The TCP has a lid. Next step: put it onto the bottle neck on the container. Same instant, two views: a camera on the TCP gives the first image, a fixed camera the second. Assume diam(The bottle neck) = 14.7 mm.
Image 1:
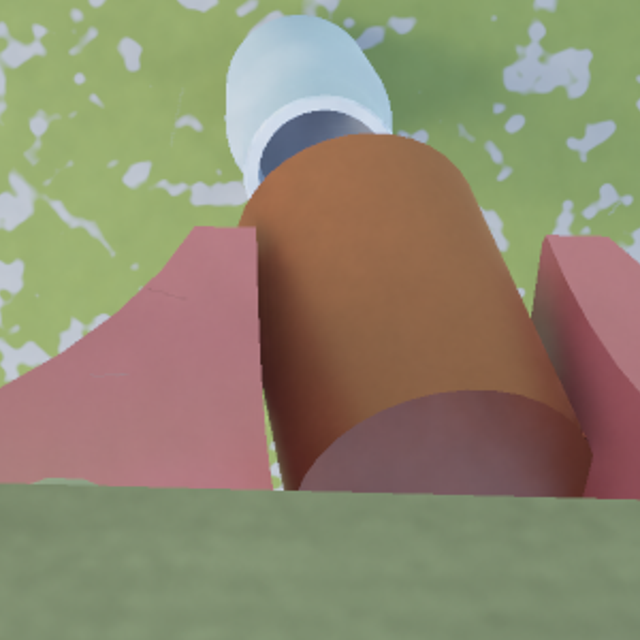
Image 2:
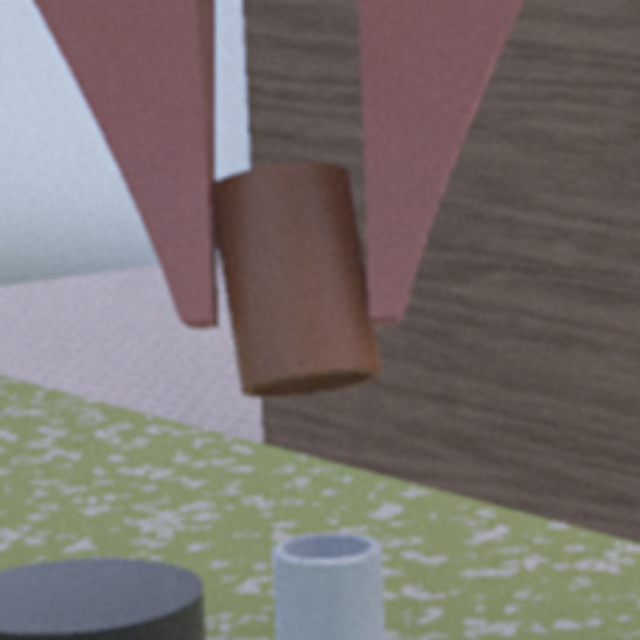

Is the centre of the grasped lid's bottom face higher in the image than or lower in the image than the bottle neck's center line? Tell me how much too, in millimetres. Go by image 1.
0 mm
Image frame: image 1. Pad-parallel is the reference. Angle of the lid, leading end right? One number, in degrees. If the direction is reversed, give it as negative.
-7.4
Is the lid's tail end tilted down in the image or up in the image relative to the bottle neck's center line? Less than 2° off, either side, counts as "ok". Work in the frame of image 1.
down
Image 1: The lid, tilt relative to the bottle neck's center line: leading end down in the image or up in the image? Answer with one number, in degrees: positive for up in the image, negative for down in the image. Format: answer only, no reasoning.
20.4
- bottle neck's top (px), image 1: (323,174)
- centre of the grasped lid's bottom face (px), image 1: (356,235)
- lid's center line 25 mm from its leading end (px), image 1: (431,467)
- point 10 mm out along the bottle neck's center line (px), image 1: (330,199)
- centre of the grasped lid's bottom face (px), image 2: (312,384)
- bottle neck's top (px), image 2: (327,546)
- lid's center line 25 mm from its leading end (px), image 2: (283,204)
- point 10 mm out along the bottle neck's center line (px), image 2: (324,476)
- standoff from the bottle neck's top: 23 mm
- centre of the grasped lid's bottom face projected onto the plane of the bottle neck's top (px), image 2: (318,547)
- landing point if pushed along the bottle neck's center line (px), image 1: (334,171)
